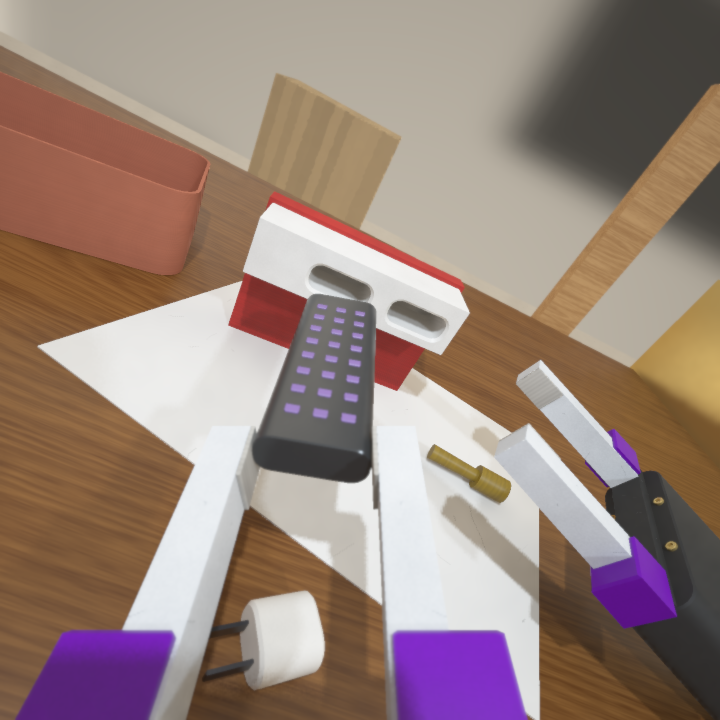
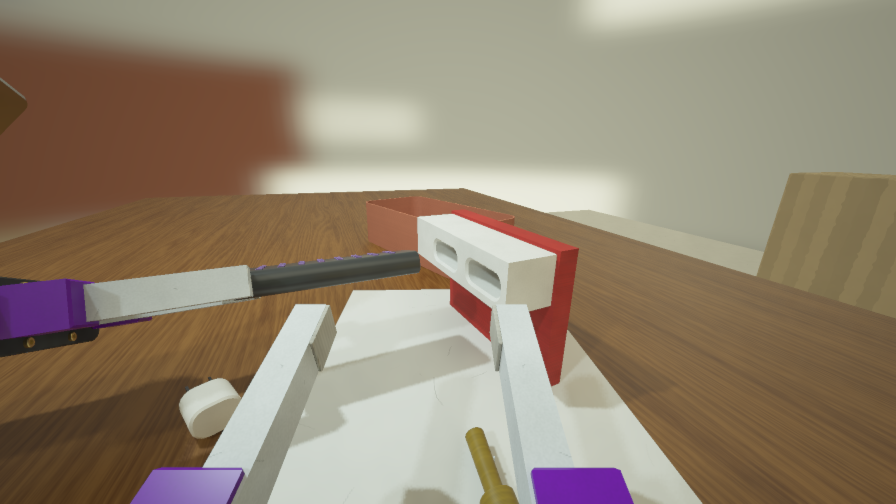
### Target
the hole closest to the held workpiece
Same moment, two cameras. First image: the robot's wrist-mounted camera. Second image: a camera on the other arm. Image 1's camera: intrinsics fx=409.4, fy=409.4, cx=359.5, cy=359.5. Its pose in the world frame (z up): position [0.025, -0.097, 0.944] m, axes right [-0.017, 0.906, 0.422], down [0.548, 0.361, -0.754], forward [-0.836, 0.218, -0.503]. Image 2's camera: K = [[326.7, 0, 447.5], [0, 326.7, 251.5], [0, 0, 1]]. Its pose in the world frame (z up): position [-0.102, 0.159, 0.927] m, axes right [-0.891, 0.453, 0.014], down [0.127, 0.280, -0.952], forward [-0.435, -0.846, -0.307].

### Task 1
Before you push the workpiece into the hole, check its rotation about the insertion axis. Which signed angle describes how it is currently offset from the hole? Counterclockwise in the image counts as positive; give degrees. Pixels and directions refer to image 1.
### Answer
+15°

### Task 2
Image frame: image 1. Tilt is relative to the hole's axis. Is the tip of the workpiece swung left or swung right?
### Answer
It's swung right.

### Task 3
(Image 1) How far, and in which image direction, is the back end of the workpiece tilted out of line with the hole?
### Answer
2° to the left

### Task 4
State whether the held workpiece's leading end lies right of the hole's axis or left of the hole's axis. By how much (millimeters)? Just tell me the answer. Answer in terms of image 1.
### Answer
3 mm right

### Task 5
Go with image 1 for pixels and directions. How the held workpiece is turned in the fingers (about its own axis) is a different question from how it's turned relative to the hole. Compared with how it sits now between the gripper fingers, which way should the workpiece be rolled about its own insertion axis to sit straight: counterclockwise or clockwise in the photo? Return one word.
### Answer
counterclockwise
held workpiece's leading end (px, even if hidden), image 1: [341, 310]
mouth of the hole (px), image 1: [339, 287]
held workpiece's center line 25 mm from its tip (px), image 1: [337, 331]
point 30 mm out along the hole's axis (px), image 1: [336, 309]
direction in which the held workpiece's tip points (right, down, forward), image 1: [0.05, -0.54, 0.84]
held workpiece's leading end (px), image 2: [411, 260]
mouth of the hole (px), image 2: [444, 254]
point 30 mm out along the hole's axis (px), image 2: [410, 259]
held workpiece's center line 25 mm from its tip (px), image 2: [379, 265]
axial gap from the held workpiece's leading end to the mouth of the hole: 30 mm
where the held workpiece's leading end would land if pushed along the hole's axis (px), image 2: [446, 255]
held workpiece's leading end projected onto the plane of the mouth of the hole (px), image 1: [344, 289]
